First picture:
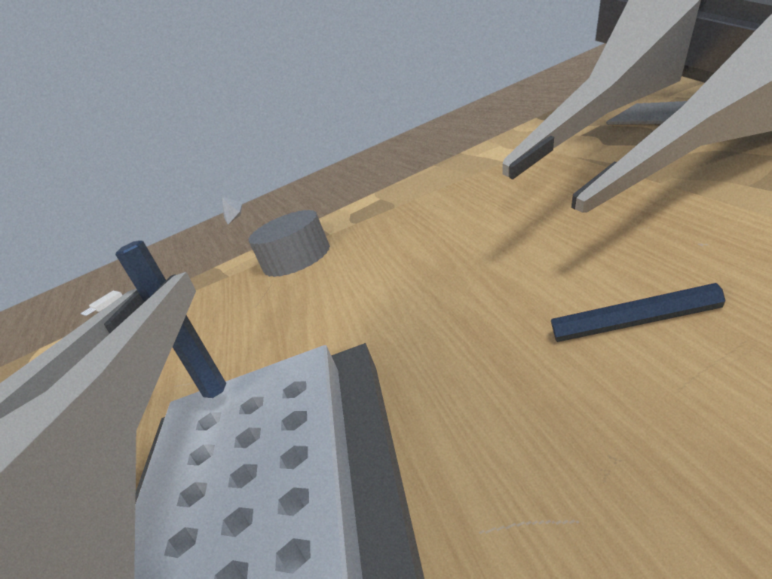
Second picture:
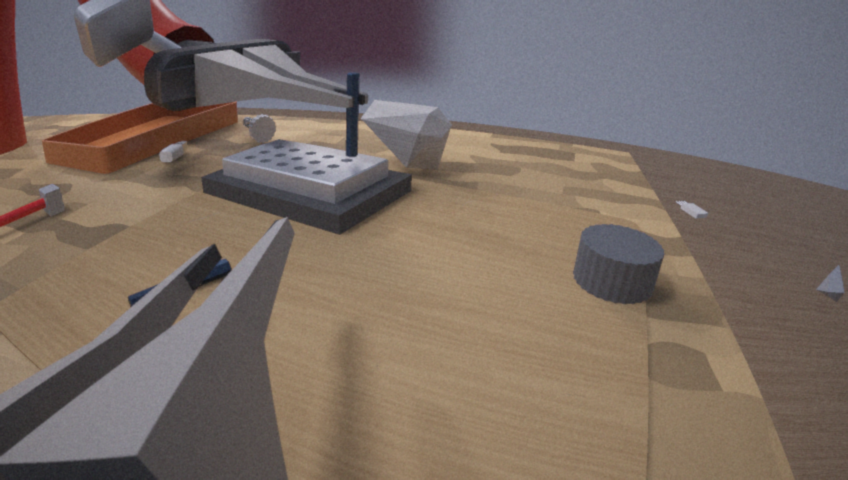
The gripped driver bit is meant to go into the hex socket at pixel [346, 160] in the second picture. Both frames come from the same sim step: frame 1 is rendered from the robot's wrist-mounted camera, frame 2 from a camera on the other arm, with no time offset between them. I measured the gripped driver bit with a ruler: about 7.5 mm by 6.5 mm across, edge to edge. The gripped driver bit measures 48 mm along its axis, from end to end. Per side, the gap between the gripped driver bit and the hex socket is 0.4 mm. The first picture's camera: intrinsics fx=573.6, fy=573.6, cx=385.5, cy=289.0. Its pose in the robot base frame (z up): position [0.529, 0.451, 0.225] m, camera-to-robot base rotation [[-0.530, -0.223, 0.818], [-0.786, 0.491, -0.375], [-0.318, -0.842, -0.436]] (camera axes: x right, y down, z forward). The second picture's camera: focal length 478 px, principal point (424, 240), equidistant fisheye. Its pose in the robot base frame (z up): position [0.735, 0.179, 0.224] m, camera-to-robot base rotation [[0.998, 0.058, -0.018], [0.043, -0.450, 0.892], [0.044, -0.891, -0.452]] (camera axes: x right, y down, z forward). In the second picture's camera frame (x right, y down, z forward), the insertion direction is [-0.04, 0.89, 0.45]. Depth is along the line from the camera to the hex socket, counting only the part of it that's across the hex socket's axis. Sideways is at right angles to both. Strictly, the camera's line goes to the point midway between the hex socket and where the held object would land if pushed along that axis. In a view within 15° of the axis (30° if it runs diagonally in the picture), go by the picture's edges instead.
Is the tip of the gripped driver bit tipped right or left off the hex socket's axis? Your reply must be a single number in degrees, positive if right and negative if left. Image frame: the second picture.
-1

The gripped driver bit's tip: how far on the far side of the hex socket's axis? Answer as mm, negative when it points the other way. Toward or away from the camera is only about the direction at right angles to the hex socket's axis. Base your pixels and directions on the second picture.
-7

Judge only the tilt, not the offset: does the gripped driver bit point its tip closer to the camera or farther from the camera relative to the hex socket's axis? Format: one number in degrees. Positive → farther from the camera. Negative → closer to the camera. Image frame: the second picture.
0

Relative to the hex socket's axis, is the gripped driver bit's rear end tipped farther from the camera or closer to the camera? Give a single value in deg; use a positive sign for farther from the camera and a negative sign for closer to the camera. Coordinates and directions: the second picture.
0

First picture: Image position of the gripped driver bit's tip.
(215, 391)

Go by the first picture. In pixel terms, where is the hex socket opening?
(208, 421)

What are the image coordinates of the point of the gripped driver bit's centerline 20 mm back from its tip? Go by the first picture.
(182, 336)

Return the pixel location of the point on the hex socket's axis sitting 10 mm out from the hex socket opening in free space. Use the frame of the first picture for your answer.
(192, 394)

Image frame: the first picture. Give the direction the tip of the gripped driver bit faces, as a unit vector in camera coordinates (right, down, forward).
[0.33, 0.84, 0.43]

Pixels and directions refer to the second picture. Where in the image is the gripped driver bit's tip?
(351, 156)

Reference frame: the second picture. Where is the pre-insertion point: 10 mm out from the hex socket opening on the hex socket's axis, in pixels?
(346, 144)

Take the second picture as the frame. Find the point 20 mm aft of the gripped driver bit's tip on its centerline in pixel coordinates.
(352, 122)

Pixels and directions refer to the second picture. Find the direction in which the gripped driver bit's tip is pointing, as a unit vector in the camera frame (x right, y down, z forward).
[-0.06, 0.89, 0.44]

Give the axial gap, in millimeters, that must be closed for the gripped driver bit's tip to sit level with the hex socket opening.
5 mm

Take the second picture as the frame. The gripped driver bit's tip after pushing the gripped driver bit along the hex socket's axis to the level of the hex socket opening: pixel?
(351, 163)

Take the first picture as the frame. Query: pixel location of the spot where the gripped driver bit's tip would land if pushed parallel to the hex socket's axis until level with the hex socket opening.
(222, 403)
